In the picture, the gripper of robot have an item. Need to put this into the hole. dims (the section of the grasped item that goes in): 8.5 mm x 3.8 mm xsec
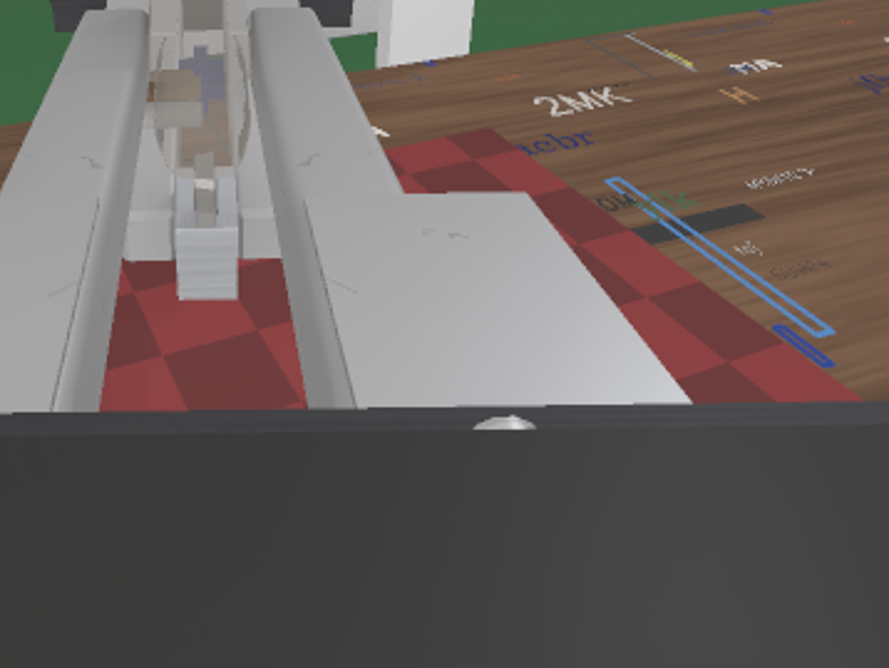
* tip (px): (206, 215)
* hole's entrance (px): (205, 196)
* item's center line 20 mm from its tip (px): (203, 138)
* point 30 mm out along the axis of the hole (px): (203, 88)
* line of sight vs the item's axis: 47 degrees
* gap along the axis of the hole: 0.5 mm
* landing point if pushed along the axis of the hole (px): (206, 216)
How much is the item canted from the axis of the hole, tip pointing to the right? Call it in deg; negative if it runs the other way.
1
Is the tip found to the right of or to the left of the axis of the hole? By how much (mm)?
0.0 mm
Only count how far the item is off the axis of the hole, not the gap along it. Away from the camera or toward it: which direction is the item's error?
Toward the camera.
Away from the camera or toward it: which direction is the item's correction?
Away from the camera.
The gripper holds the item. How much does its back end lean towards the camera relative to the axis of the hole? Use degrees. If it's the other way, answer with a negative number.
-5
